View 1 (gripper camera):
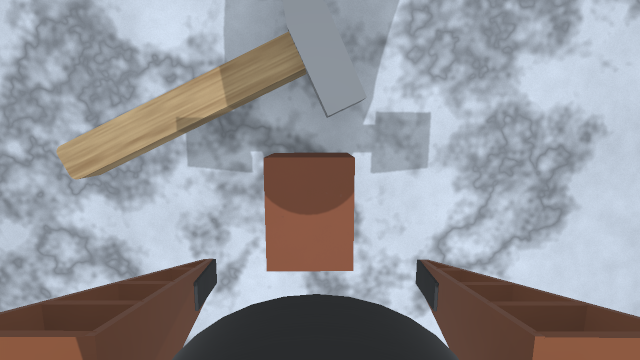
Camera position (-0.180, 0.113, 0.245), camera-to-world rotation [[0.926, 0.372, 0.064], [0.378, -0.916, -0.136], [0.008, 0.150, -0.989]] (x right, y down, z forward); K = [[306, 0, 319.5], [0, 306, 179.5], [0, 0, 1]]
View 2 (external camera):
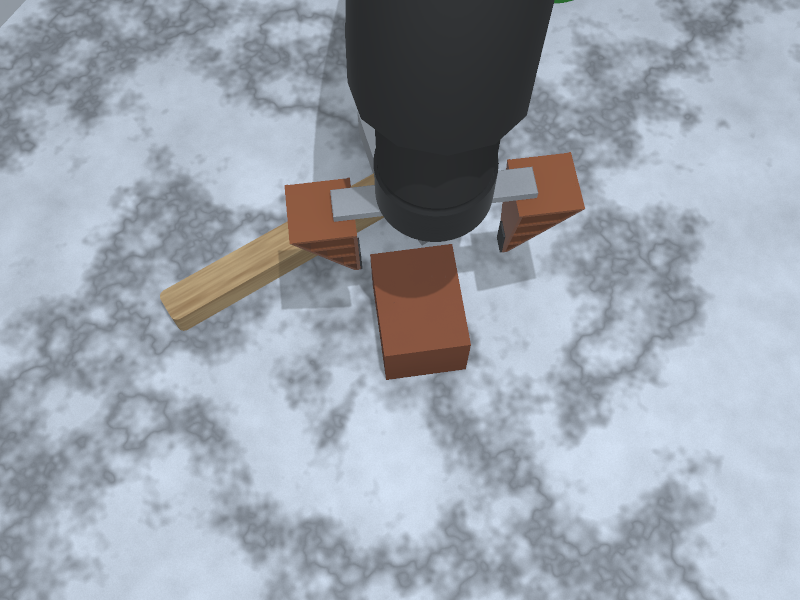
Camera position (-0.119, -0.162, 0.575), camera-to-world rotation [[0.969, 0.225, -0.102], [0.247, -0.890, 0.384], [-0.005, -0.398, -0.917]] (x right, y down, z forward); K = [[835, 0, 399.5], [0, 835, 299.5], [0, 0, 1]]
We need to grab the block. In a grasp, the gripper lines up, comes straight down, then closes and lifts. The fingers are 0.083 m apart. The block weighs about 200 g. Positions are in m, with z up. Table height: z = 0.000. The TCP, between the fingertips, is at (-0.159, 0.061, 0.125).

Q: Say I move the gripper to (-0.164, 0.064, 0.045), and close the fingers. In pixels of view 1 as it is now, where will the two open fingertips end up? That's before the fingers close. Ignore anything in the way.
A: (249, 211) and (372, 211)

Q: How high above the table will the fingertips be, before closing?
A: 0.045 m

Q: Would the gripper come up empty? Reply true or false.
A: false
